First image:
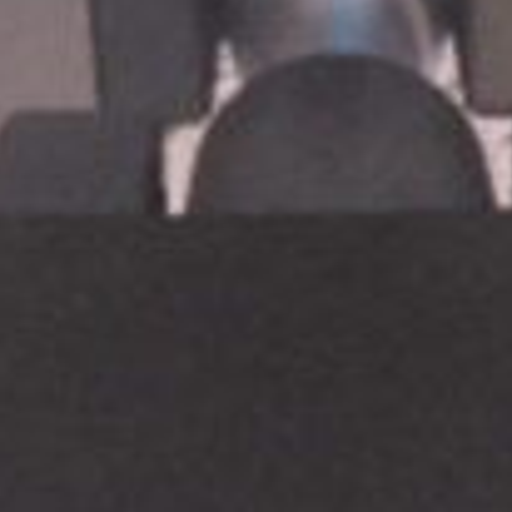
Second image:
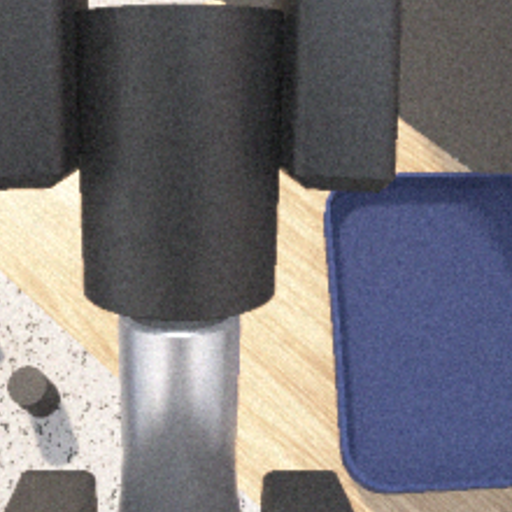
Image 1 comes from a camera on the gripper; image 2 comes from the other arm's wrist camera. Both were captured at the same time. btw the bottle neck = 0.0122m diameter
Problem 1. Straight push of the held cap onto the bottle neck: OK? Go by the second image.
Yes. It's lined up and straight, so slide it straight on.
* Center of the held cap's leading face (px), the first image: (340, 193)
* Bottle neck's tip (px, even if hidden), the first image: (340, 180)
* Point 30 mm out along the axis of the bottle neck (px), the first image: (346, 417)
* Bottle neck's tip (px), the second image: (179, 312)
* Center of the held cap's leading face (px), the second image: (179, 291)
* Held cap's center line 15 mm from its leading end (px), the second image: (179, 137)
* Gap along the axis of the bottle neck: 2.2 mm
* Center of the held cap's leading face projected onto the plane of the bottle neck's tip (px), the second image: (179, 312)
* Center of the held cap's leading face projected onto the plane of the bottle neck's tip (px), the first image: (339, 180)
